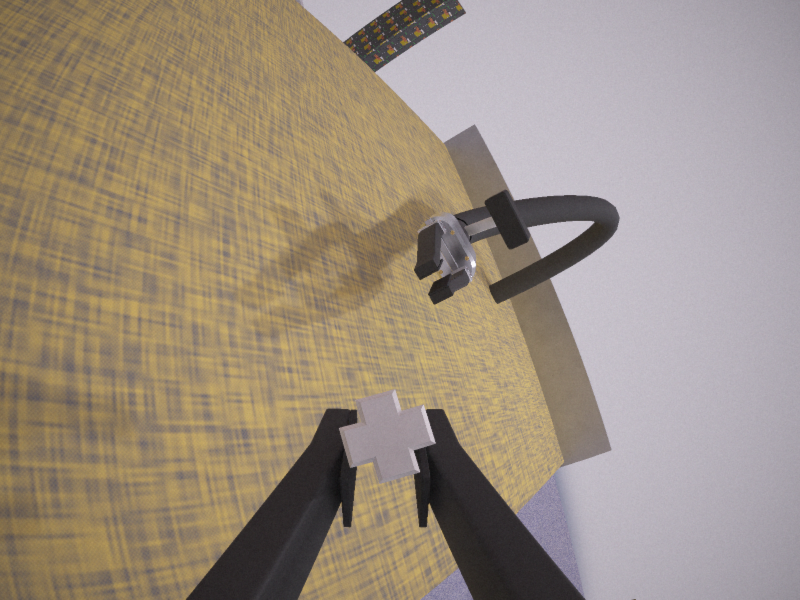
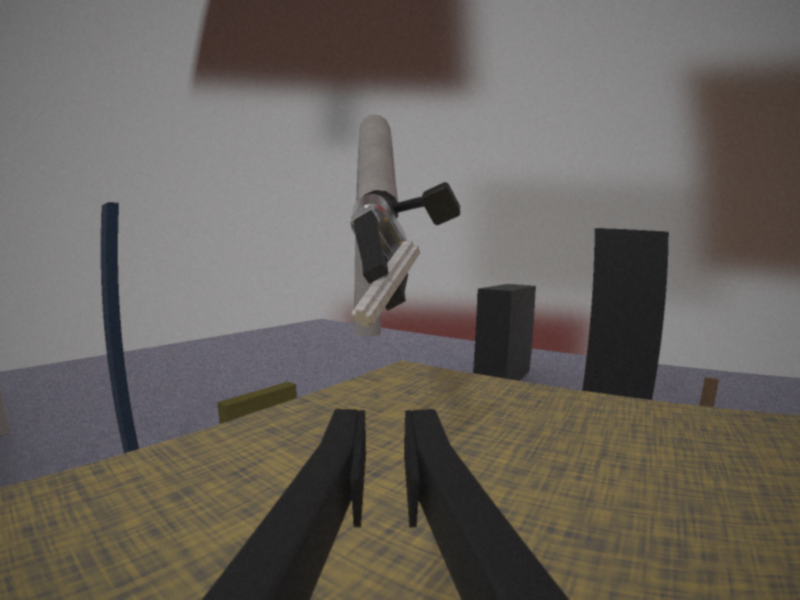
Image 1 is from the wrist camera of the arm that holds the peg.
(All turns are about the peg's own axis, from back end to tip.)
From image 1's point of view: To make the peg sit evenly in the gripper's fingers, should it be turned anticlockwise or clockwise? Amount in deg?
16 deg clockwise

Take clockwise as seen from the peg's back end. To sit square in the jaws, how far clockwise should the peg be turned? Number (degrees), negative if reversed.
+16

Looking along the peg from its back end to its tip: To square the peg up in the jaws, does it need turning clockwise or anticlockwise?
Clockwise
